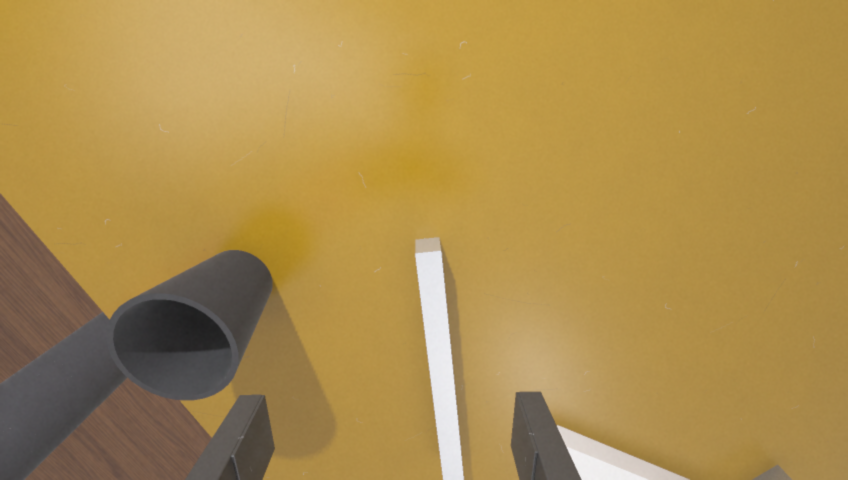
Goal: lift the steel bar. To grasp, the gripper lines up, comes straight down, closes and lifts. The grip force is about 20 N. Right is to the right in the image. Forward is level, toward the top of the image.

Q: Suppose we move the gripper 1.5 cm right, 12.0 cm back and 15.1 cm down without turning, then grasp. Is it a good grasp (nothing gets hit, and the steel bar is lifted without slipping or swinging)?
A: Yes
